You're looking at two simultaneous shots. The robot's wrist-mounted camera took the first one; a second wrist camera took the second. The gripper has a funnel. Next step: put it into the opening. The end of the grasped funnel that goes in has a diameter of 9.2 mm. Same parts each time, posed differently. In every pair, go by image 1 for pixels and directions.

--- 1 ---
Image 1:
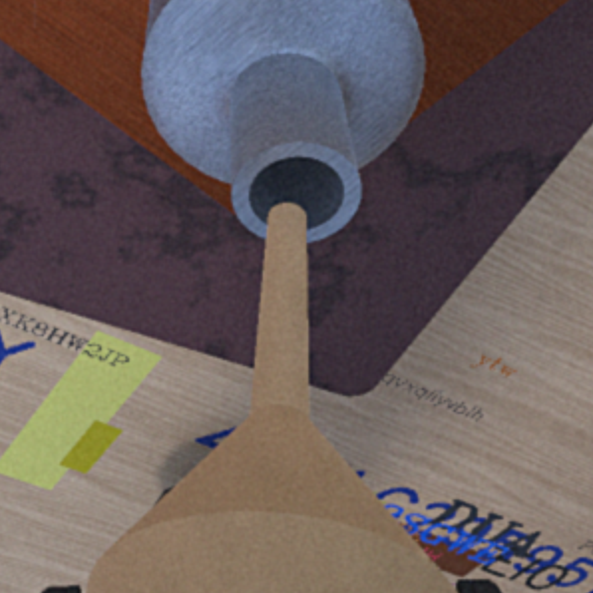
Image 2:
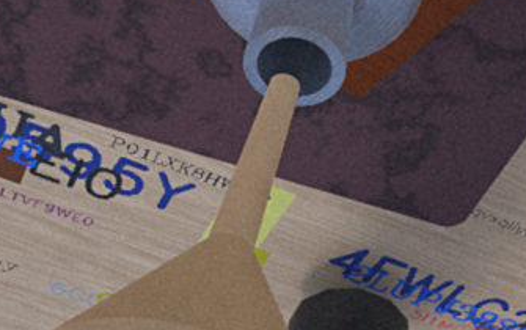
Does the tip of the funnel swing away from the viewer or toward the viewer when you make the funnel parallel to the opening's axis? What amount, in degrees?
2° away
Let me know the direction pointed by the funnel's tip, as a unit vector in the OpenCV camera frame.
[0.09, -0.61, 0.79]
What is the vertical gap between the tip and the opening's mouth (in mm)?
3.9

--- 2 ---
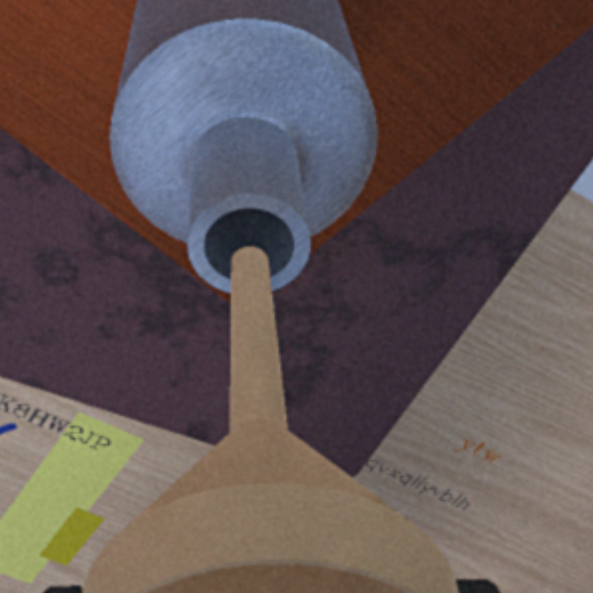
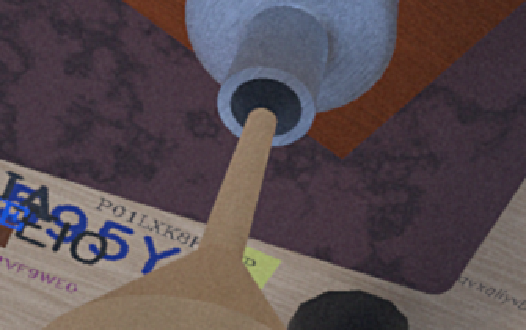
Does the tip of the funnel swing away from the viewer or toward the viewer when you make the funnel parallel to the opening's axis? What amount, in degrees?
0°
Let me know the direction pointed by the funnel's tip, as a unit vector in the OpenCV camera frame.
[0.01, -0.48, 0.88]
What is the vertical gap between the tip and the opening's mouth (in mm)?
5.4

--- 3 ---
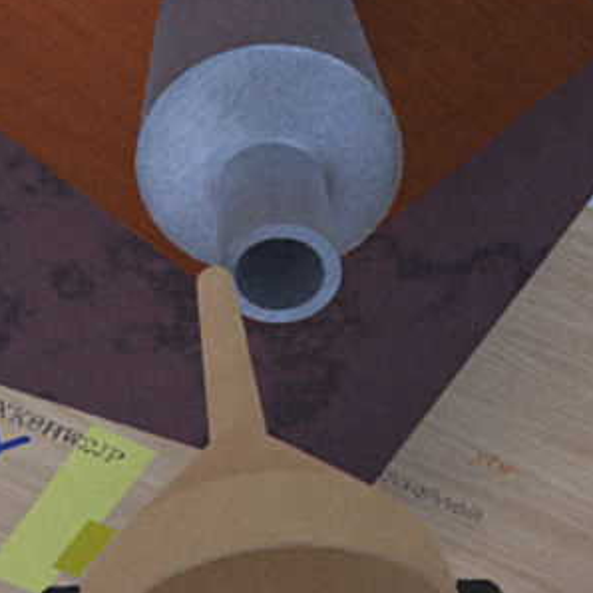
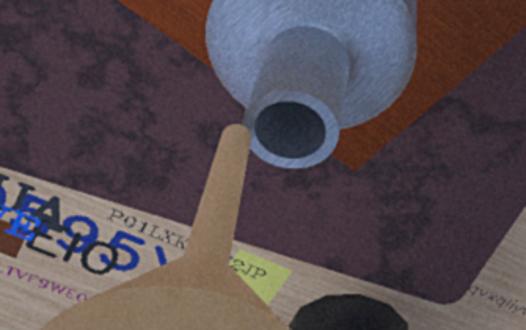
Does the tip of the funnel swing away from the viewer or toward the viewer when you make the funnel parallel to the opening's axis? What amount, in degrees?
3° toward
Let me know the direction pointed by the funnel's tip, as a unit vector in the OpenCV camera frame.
[-0.08, -0.42, 0.90]
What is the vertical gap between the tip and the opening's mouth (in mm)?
3.0
